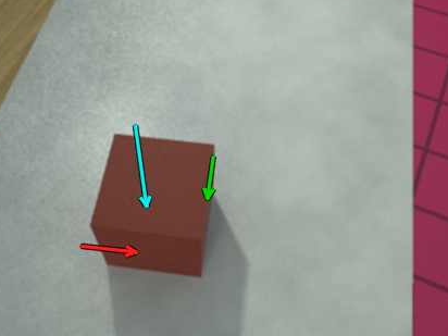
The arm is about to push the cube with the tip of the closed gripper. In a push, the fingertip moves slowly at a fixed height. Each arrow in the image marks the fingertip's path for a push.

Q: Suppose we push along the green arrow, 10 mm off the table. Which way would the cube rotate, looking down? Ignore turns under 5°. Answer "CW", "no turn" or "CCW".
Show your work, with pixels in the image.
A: The push goes from (213, 157) to (207, 198).
In the image, it goes mostly down.
The center of mass is at (158, 207). Projected to the push's height, it's at (161, 221).
The push's line passes right of the center of mass.
Pushing down, right of the center of mass, turns it clockwise.
Answer: CW
